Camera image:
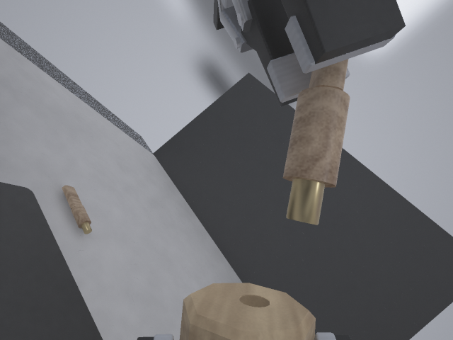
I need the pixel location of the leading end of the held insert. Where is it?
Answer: (301, 221)
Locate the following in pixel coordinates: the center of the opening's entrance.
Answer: (254, 300)
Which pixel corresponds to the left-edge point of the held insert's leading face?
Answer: (286, 218)
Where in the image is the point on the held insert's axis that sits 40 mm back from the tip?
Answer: (324, 92)
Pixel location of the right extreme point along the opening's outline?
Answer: (269, 303)
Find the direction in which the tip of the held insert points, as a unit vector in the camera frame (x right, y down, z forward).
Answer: [-0.21, 0.97, -0.12]
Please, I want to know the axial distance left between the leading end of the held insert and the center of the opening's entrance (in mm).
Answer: 25.9 mm
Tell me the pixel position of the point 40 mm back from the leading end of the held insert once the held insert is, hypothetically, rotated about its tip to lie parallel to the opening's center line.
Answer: (308, 89)
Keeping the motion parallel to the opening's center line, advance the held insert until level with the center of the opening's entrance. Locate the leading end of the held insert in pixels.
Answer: (297, 315)
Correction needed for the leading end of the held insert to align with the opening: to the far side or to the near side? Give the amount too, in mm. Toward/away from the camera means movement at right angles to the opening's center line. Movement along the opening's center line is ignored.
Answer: Far side, 5.7 mm
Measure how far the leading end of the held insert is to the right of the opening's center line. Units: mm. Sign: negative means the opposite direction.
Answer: +12.4
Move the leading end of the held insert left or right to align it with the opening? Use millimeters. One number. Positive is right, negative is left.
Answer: -12.4
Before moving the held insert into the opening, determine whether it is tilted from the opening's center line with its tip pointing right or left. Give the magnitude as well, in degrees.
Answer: Left, 7°
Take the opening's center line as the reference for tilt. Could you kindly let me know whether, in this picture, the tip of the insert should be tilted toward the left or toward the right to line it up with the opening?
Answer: The tip should be tilted toward the right.
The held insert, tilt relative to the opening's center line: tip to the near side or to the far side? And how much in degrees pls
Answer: Near side, 2°
